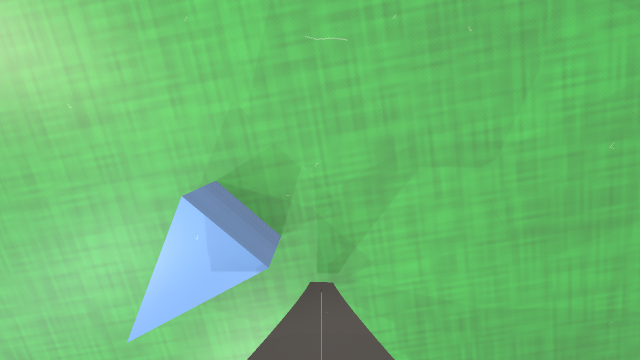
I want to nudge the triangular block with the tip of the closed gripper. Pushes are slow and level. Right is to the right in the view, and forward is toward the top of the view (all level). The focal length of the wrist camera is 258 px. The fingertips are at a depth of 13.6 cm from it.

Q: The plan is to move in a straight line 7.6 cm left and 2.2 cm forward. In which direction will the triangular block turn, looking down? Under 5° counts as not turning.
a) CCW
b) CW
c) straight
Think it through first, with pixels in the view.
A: The push goes from (321, 291) to (173, 252).
In the view, it goes mostly left.
The center of mass is at (208, 253). Projected to the push's height, it's at (215, 246).
The push's line passes below the center of mass.
Pushing left, below the center of mass, turns it clockwise.
Answer: b
